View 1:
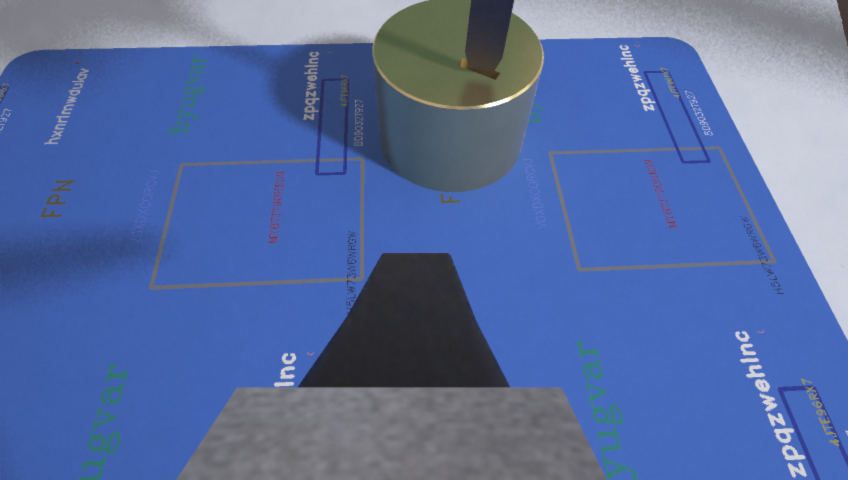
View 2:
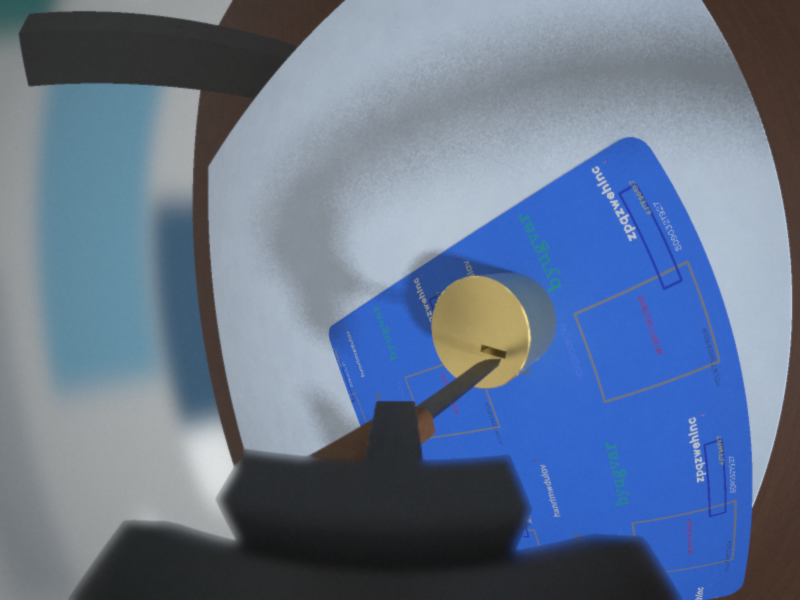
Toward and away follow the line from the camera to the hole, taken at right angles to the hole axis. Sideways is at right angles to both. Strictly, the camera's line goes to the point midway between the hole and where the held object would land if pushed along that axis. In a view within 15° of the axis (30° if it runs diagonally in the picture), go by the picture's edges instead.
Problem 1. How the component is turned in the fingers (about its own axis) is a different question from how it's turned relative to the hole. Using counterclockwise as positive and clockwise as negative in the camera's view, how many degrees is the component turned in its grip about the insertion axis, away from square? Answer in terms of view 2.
+18°

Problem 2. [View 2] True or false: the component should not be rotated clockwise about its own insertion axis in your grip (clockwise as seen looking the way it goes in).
False

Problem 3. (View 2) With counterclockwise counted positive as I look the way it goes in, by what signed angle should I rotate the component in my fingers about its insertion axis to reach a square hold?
-18°

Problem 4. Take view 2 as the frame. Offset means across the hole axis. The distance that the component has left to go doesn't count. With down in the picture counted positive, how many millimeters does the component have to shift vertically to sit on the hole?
-4 mm

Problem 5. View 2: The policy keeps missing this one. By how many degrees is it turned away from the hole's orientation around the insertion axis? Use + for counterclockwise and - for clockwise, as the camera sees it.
18°

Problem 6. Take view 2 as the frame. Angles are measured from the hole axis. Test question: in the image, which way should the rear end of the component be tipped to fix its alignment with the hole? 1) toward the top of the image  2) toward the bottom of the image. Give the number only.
1

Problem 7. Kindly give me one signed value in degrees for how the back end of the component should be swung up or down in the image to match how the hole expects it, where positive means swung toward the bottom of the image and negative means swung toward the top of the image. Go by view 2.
-5°

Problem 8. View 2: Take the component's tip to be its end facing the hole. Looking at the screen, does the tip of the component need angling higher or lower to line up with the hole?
Lower
